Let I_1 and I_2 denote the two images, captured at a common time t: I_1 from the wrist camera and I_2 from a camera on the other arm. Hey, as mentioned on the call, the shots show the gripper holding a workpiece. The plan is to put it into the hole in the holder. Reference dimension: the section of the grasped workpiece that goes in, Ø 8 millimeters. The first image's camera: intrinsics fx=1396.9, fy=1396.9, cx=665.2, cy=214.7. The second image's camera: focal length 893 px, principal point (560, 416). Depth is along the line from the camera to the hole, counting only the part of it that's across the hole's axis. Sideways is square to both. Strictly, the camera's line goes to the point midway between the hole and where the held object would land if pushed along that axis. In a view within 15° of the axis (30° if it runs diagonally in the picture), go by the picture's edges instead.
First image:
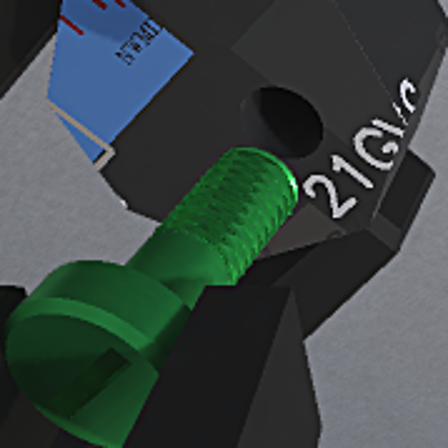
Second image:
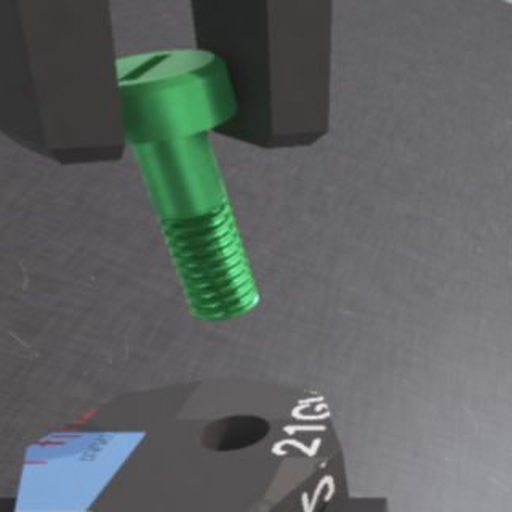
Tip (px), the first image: (259, 180)
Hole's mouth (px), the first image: (281, 123)
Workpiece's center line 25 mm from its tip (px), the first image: (107, 362)
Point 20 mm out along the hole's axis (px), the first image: (205, 243)
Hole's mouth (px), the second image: (233, 432)
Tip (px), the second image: (226, 306)
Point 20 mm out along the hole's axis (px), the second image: (200, 278)
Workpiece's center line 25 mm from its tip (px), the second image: (153, 91)
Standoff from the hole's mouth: 14.6 mm
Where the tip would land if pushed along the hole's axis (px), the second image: (247, 412)
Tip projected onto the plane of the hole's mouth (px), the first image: (311, 97)

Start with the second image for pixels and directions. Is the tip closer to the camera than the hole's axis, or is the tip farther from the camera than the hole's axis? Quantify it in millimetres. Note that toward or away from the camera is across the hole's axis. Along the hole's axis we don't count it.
Farther, 4.5 mm

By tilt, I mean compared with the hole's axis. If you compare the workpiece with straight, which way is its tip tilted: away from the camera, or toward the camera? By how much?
Away from the camera, 3.0 degrees

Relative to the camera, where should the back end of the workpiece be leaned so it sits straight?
Away from the camera

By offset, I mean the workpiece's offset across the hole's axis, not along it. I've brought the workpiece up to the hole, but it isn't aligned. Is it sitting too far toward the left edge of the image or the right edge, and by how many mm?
The right edge, 2.1 mm

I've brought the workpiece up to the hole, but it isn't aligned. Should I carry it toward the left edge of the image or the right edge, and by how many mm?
The left edge, 2.1 mm

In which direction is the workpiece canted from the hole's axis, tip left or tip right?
Right

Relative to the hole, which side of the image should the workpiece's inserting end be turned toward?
Left
